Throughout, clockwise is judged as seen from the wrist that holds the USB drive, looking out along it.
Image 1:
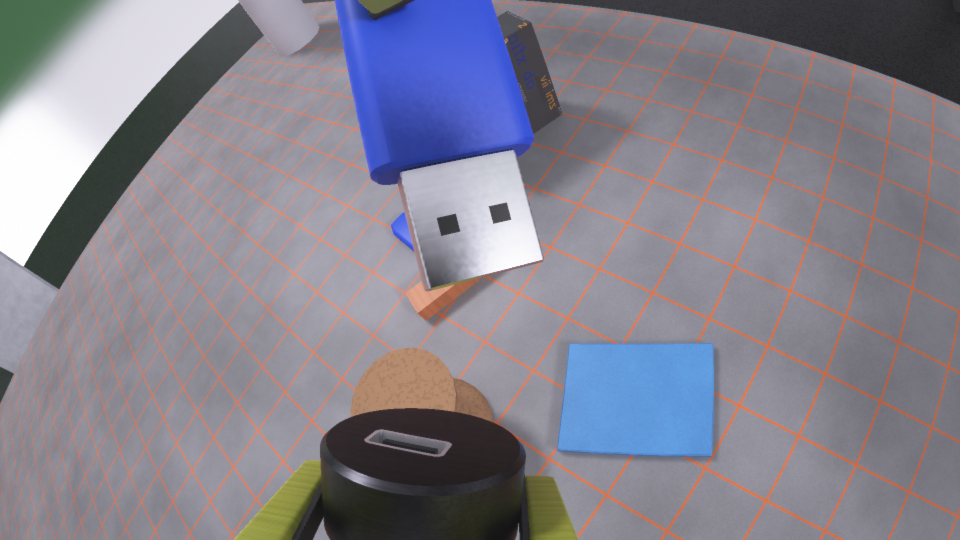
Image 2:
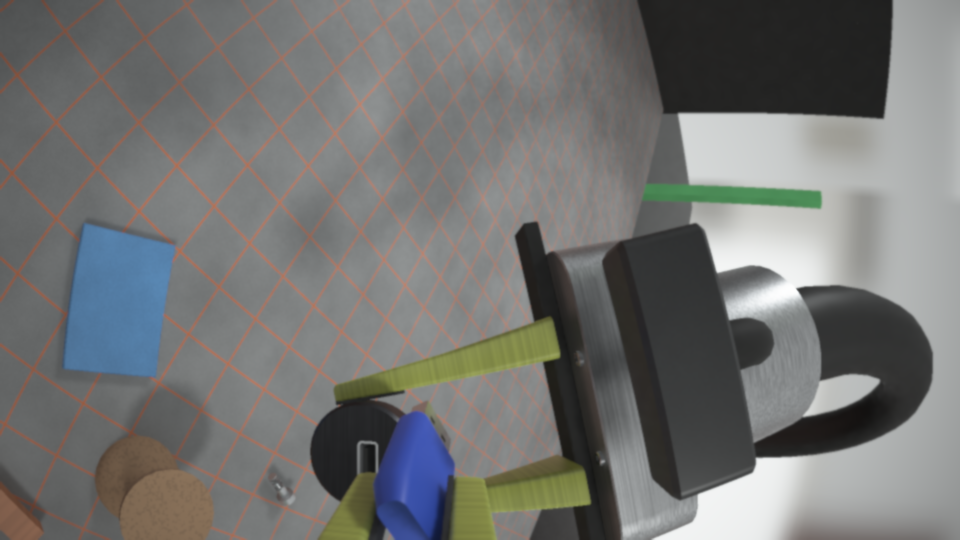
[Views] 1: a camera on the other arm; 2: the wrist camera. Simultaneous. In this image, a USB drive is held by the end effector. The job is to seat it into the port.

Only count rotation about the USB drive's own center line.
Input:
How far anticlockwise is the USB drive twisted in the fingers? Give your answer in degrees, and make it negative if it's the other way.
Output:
27
